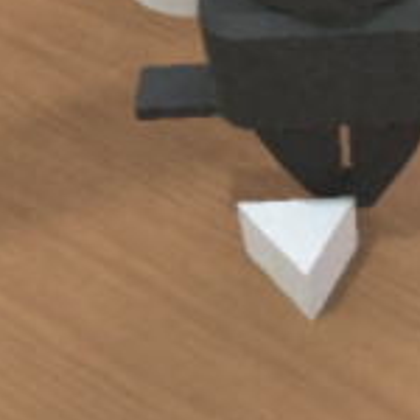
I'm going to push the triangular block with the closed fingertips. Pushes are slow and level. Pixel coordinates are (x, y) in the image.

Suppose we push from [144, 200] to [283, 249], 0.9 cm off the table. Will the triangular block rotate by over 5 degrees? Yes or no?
No
